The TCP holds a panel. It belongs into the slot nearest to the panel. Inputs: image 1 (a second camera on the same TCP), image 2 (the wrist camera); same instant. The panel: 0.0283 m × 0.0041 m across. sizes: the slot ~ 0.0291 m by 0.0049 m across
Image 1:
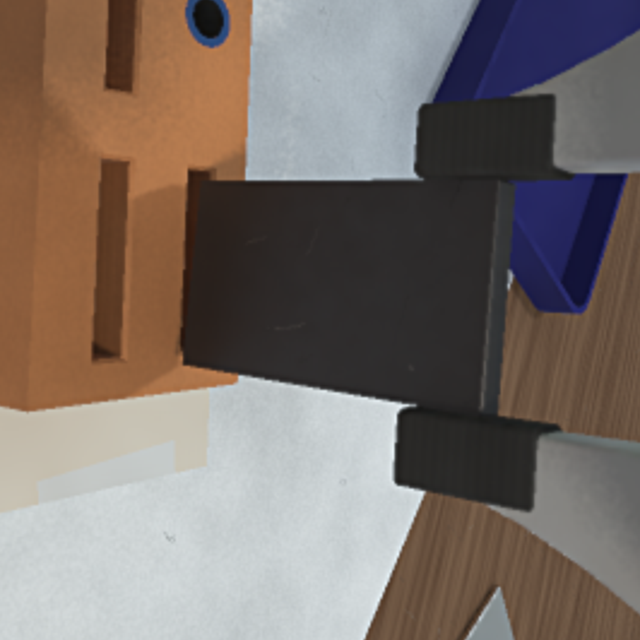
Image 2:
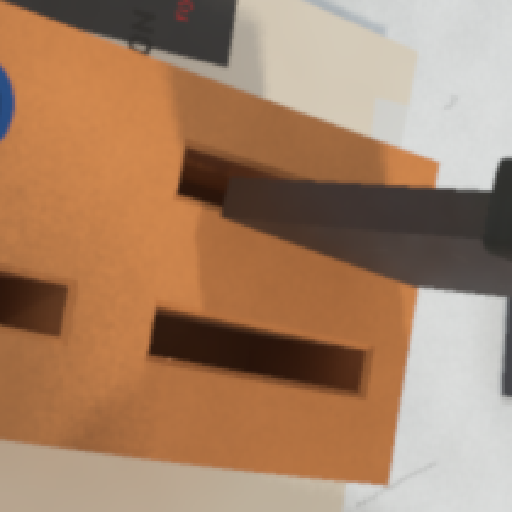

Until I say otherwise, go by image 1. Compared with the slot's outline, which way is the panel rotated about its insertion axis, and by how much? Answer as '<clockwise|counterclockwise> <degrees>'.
clockwise 4
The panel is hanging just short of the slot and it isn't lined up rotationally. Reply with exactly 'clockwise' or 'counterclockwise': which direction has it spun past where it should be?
clockwise
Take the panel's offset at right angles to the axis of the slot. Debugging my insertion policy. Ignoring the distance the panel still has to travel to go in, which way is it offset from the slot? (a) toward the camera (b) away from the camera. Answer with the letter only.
a
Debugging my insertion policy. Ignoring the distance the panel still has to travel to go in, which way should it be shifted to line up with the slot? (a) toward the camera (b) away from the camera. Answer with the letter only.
b
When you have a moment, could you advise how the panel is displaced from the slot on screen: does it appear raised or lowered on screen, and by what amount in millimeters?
Lowered, 2.0 mm
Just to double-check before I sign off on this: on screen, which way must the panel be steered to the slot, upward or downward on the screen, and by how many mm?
Upward, 2.0 mm
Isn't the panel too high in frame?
No
